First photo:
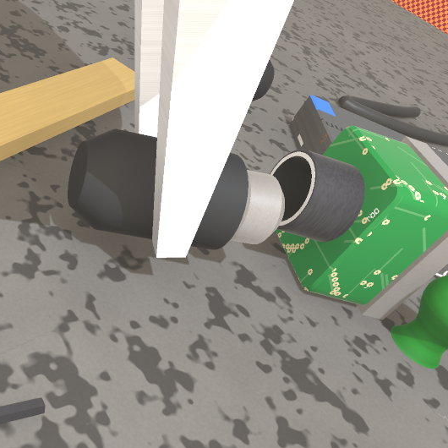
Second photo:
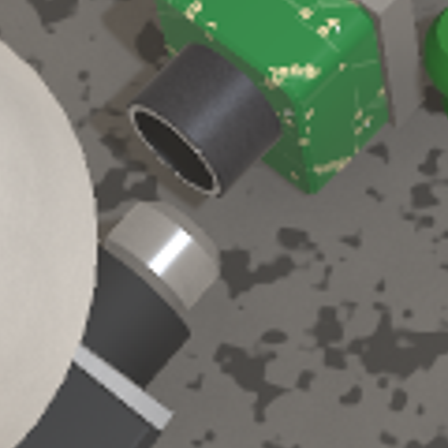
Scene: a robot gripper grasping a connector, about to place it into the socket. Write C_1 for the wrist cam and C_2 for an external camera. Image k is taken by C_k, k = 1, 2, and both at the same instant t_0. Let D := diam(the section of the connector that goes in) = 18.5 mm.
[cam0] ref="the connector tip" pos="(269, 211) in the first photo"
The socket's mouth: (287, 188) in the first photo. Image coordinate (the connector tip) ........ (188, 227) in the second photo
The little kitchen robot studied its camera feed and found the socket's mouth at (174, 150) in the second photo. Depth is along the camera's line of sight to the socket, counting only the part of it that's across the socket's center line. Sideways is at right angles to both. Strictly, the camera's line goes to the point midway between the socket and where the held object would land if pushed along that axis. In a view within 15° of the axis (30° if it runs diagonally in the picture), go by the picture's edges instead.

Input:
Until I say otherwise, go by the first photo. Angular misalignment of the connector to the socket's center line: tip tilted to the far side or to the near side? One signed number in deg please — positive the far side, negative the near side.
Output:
-2

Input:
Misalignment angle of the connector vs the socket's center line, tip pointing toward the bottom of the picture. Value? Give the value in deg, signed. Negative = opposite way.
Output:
-5

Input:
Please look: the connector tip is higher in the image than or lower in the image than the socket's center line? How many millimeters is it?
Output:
lower, 7.0 mm

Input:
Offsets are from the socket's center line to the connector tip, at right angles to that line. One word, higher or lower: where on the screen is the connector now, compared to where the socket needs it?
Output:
lower

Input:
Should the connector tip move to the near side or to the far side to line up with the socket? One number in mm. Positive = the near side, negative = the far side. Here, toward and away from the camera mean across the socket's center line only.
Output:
-8.9

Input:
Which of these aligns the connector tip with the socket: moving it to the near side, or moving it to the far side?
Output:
far side
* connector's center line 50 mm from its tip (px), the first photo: (87, 176)
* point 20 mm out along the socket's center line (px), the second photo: (93, 231)
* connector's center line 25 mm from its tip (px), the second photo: (91, 336)
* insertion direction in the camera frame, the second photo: [0.65, -0.68, 0.34]
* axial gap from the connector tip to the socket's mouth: 8.7 mm
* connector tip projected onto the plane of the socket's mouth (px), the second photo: (223, 192)
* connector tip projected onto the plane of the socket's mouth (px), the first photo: (297, 219)
